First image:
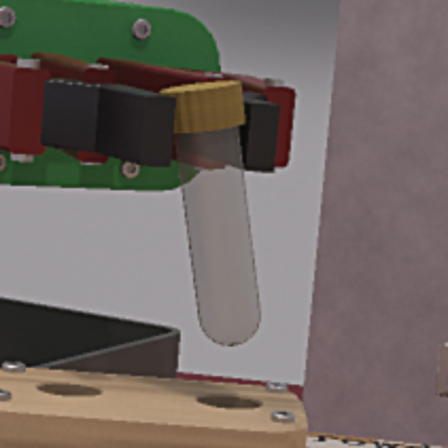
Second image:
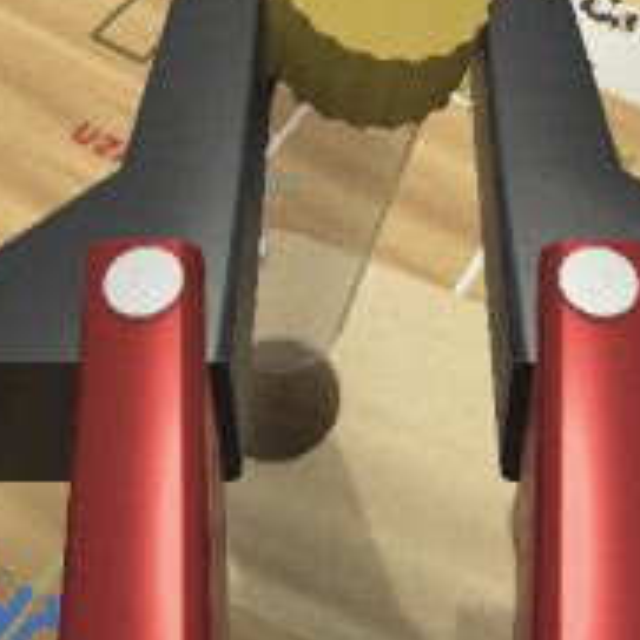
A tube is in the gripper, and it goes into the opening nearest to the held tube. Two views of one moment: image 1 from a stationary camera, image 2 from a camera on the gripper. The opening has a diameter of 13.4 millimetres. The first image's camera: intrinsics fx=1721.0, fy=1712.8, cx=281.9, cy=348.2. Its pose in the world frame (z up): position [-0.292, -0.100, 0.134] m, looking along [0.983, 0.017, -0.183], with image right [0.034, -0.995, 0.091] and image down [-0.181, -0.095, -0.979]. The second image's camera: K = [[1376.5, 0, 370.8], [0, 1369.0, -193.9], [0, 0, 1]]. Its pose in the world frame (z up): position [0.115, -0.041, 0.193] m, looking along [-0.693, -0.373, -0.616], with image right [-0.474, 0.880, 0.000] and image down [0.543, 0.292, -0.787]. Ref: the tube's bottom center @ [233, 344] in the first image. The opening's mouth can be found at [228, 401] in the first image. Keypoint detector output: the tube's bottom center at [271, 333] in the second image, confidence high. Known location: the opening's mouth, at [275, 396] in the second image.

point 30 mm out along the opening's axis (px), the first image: [241, 258]
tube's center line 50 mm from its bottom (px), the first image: [202, 102]
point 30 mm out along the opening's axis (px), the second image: [261, 223]
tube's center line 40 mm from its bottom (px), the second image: [352, 83]
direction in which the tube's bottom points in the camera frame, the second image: [-0.21, 0.74, 0.64]
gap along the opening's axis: 12 mm
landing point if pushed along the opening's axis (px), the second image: [276, 396]
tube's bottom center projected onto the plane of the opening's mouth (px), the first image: [228, 401]
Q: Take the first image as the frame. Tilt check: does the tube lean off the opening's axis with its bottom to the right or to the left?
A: right
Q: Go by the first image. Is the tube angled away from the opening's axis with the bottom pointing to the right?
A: yes
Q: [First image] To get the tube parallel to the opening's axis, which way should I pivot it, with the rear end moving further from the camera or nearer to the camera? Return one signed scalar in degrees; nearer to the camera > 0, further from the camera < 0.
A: -3
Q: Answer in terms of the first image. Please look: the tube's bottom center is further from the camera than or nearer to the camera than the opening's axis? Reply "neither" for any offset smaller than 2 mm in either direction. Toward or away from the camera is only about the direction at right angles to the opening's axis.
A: neither
